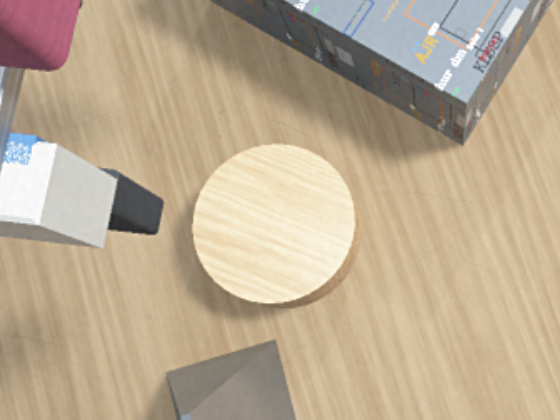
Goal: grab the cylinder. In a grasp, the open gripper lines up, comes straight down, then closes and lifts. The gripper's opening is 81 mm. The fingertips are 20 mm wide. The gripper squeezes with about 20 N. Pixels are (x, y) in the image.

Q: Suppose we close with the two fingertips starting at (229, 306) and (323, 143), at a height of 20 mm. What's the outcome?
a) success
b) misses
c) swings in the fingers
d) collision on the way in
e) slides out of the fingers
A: a
